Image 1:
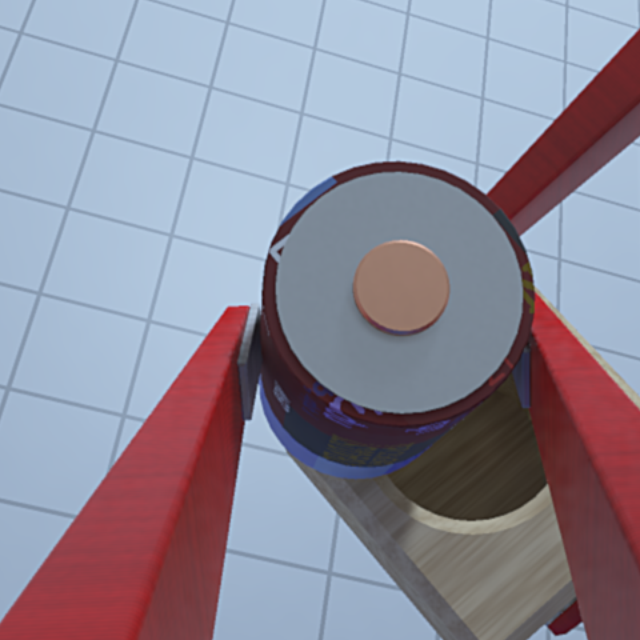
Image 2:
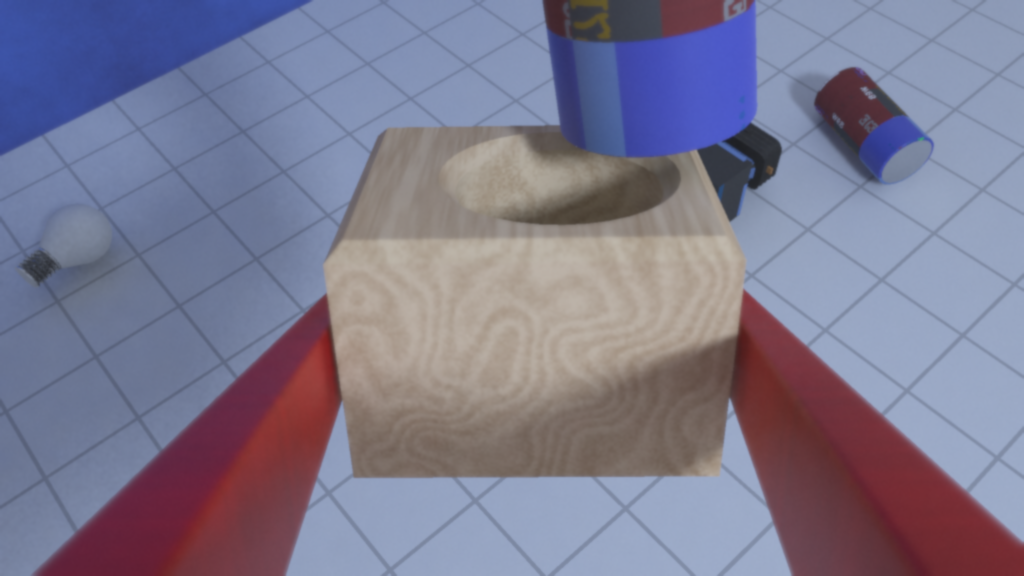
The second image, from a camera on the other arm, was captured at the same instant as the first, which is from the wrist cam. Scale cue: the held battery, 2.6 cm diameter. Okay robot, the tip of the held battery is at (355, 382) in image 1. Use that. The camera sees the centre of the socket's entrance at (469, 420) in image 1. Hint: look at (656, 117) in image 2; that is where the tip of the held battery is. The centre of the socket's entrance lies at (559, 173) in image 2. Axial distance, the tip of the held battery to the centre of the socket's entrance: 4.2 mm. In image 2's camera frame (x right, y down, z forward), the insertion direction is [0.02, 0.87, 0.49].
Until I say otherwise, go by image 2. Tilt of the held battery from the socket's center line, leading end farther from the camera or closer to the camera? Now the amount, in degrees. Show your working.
Leading end at (656, 117)
10 mm back along its center line: (651, 44)
If it were straight, that would be at (661, 42)
The difference has a component of 1.2 px closer to the camera
At about 2.02 px/mm, that's 1.2 / 2.02 = 0.6 mm
Its rear end leans asin(0.6 / 10) = 3° that way, so its leading end points farther from the camera
Answer: farther, 3°
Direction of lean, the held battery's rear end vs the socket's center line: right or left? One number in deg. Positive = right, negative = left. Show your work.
Leading end at (656, 117)
10 mm back along its center line: (651, 44)
If it were straight, that would be at (661, 42)
The difference has a component of 10.5 px left
At about 7.87 px/mm, that's 10.5 / 7.87 = 1.3 mm
Its rear end leans asin(1.3 / 10) = 7° that way, so its leading end points right
Answer: -7
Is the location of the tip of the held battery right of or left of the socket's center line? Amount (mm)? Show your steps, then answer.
Leading end at (656, 117), socket at (559, 173)
Gap along the axis ≈ 4.2 mm
Pushed straight in, it lands at (655, 146)
Its miss has a component of 95.0 px right
Scale that way ≈ 7.6 px/mm
Offset = 95.0 / 7.6 = 12.5 mm
Answer: right, 12.5 mm
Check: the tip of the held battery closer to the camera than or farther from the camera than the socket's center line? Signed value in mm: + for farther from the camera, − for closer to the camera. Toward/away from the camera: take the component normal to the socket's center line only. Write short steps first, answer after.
Image 2: leading end at (656, 117), socket at (559, 173)
Image 1: leading end at (355, 382), socket at (469, 420)
Let g be the gap along the axis, d the offset away from image 2's camera, and s the offset to the right in image 2
s ≈ 12.5 mm
In image 2 it looks 7.4 mm out along the axis: 0.92 g + 0.38 d - 0.02 s = 7.4
In image 1 it looks 1.4 mm out along the axis: 0.22 g - 0.74 d + 0.64 s = 1.4
Solving: g = 4.1 mm, d = 10.1 mm
Answer: 10.1
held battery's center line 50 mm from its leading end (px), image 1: (400, 289)
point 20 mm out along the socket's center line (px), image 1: (478, 384)
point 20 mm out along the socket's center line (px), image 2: (559, 13)
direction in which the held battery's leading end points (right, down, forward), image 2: [0.16, 0.83, 0.53]
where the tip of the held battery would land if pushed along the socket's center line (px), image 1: (356, 390)
